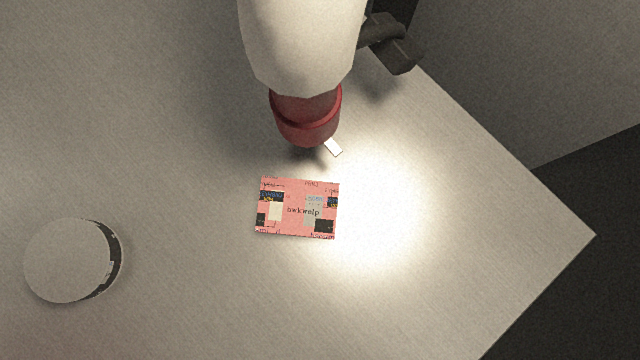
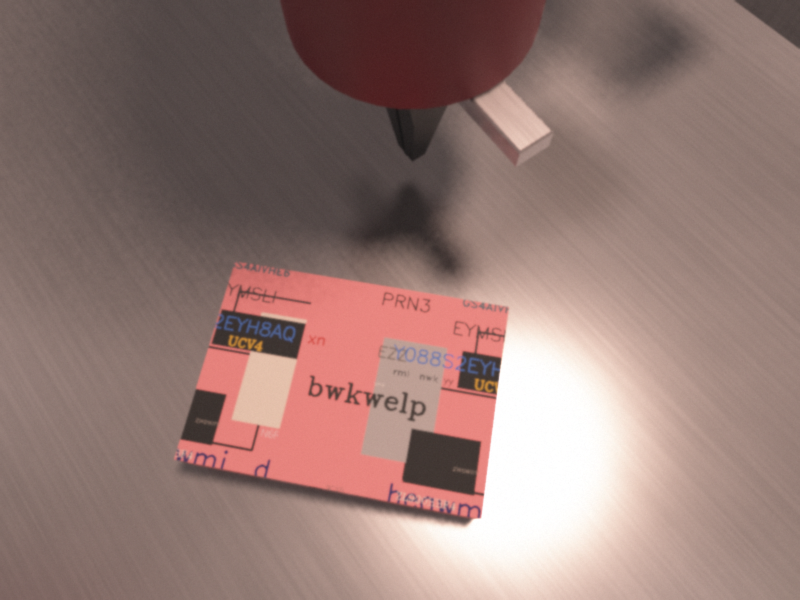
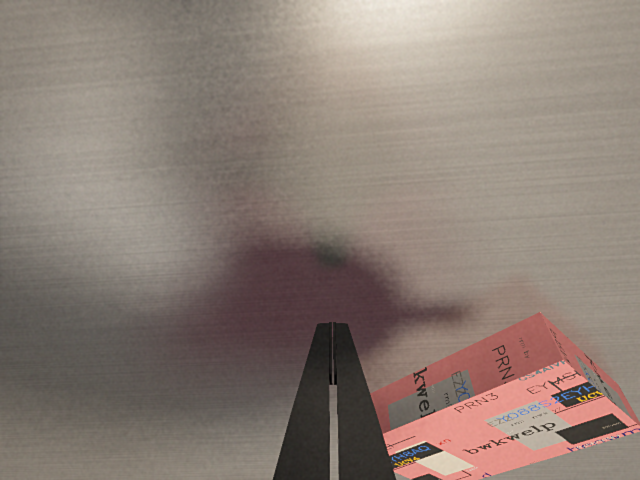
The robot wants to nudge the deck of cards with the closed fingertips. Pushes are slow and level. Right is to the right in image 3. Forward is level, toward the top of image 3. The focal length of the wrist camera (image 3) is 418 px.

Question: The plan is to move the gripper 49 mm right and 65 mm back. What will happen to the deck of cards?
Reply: It slides, and turns counterclockwise by about 15° (seen from above).
